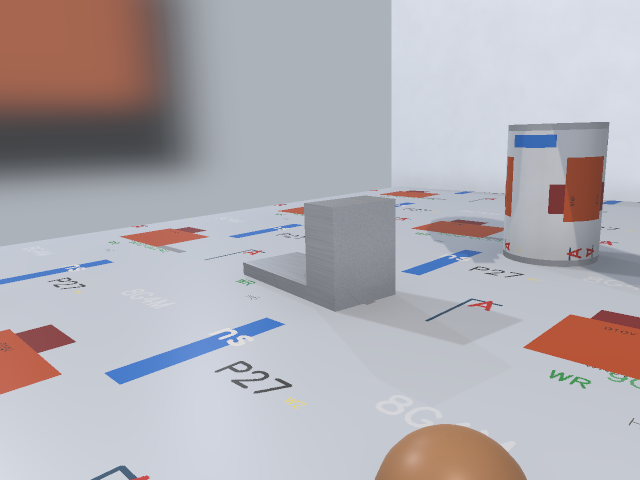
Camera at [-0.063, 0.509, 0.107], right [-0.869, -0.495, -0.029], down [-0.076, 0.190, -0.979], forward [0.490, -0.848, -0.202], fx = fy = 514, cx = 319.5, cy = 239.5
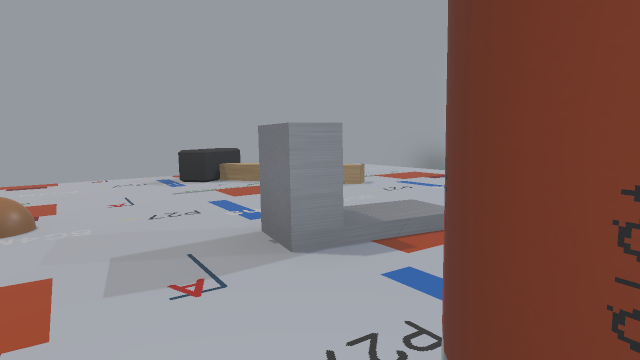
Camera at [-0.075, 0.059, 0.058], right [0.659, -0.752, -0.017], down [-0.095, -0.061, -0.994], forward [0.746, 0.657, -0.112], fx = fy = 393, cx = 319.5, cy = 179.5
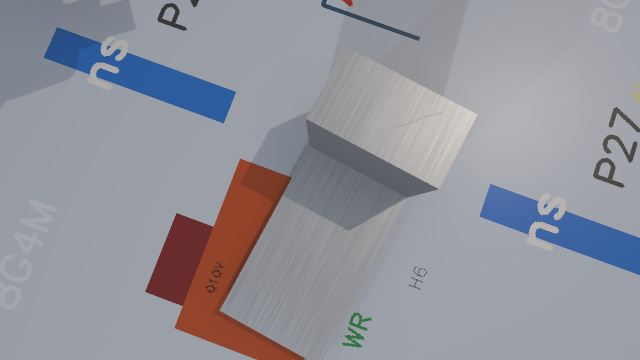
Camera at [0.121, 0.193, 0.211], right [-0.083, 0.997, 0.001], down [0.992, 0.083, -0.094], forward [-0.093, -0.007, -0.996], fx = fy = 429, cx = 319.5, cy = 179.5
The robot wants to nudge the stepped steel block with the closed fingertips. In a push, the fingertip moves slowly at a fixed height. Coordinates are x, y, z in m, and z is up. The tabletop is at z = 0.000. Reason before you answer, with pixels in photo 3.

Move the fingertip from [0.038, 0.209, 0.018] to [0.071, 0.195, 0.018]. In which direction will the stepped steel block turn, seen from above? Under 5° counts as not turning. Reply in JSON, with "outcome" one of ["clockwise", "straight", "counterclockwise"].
Center of mass: [357, 174]
Path: [368, 44] to [331, 111]
Looking along the push, its line passes 0.024 m right of the center of mass.
Pushing on the right turns it counterclockwise.
Answer: {"outcome": "counterclockwise"}
